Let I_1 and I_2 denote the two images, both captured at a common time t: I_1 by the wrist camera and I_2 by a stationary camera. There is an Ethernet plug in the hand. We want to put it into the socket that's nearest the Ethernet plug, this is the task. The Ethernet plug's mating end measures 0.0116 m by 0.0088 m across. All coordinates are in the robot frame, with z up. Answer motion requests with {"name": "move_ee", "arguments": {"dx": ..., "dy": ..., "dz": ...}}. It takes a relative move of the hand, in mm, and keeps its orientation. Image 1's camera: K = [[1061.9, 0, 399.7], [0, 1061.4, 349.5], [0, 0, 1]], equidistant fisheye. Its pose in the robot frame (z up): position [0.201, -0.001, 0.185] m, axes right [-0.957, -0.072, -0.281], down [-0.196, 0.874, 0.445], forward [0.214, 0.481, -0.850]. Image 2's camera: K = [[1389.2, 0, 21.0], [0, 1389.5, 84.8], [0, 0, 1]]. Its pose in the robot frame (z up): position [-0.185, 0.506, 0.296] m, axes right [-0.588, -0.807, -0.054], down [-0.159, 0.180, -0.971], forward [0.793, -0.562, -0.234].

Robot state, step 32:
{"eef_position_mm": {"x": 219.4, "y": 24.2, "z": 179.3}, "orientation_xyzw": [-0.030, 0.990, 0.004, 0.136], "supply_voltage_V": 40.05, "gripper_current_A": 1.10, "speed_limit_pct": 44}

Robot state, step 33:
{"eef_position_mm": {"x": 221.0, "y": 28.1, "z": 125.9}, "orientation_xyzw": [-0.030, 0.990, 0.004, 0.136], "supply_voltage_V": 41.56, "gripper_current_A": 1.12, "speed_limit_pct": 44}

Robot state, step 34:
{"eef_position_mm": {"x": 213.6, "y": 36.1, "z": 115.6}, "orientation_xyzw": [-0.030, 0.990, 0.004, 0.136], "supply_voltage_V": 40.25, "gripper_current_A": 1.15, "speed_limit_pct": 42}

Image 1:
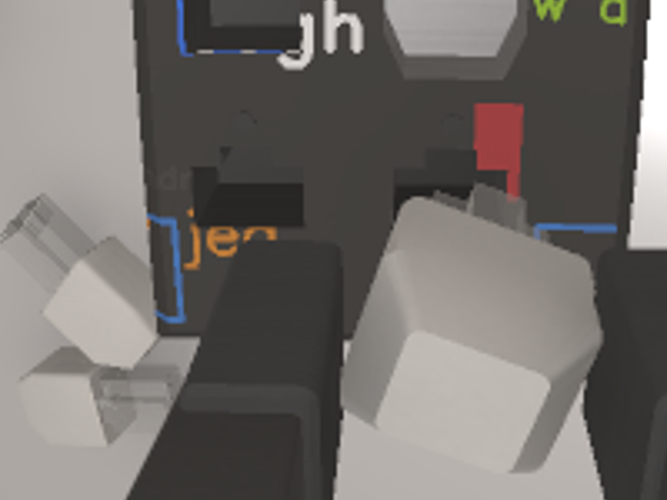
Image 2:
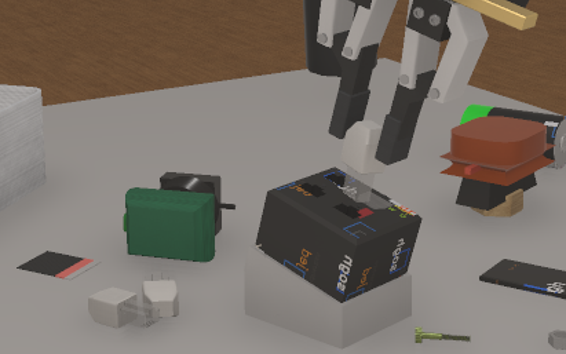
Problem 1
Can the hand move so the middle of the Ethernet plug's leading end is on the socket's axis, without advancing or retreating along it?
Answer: {"name": "move_ee", "arguments": {"dx": 2.7, "dy": -0.7, "dz": 0.7}}

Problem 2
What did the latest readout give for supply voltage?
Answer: 40.25 V

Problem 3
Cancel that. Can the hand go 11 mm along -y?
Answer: {"name": "move_ee", "arguments": {"dx": 0.0, "dy": -11.0, "dz": 0.0}}
